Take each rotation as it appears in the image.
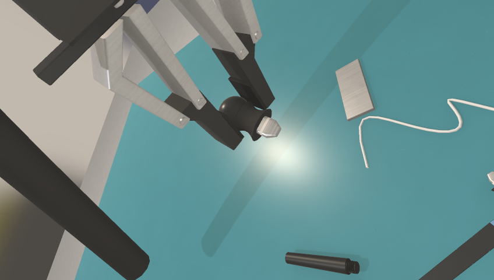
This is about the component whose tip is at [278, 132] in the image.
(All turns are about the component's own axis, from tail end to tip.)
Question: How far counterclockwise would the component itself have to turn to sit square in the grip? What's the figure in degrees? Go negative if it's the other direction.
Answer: -14
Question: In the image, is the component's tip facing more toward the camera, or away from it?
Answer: Toward
